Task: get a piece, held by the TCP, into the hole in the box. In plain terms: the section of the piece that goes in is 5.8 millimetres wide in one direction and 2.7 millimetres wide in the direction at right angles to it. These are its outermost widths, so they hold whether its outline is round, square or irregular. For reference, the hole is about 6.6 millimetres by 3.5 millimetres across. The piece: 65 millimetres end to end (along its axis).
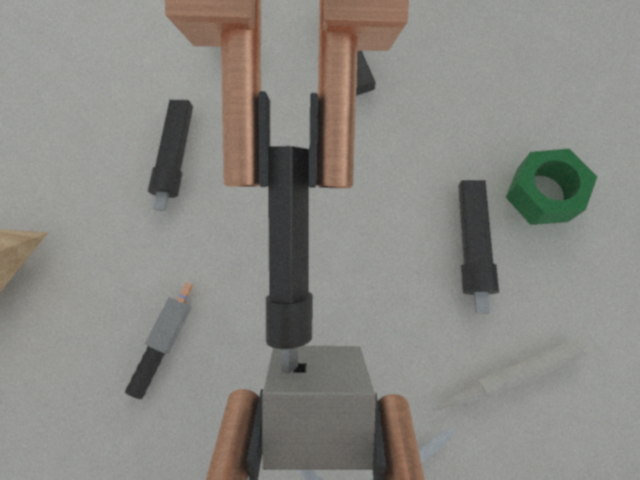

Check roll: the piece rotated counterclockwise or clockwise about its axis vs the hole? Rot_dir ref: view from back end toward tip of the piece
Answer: Clockwise
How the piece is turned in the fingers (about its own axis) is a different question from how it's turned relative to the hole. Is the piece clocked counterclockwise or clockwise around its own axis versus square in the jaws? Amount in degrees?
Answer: Clockwise, 25.6°
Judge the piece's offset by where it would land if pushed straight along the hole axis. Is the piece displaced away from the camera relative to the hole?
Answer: No
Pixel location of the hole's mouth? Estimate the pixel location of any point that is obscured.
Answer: (299, 367)
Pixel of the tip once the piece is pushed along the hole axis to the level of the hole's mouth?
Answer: (289, 371)
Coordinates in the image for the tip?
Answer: (289, 369)
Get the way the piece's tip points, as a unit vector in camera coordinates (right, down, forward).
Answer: [-0.01, 0.99, 0.14]
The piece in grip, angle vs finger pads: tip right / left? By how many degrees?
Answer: Right, 0.5°
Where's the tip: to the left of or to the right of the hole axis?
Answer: Left
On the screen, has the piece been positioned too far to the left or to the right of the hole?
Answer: It has been positioned too far to the left.
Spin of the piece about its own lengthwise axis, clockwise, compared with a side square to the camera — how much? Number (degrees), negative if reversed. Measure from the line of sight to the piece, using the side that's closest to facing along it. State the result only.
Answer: +28.3
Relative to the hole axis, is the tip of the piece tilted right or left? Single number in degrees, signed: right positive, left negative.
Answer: +0.5
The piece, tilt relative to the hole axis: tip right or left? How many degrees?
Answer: Right, 0.5°
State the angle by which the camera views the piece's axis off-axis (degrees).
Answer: 64.8°
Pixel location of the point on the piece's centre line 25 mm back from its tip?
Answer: (289, 288)
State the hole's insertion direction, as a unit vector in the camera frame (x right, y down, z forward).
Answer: [-0.02, 0.99, 0.14]
